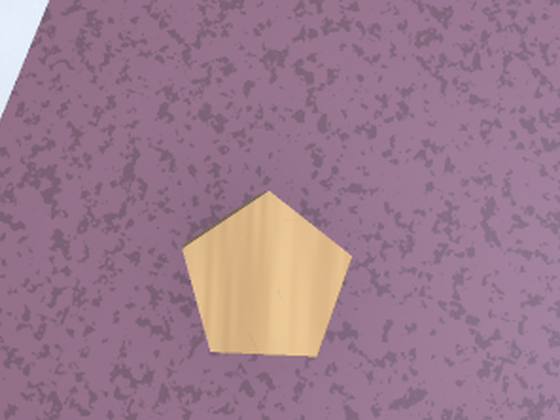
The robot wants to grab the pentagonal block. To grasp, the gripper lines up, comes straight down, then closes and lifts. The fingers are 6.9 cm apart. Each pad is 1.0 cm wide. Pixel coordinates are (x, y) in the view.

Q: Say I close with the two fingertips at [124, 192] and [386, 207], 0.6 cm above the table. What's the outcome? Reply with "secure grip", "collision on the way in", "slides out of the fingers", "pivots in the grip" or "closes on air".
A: slides out of the fingers
